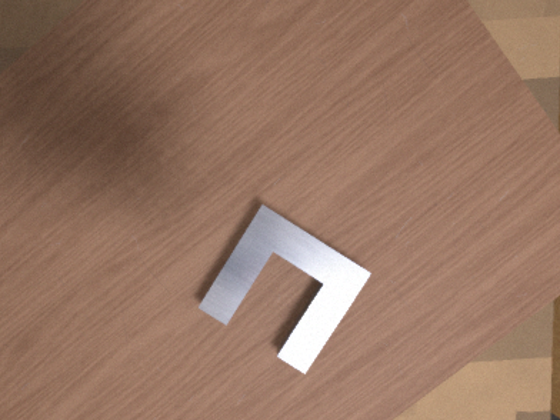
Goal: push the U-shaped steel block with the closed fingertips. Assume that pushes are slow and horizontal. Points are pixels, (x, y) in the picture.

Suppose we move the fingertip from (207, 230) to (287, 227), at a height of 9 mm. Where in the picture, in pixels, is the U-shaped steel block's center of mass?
(288, 281)

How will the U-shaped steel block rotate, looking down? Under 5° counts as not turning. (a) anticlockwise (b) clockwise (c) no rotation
b
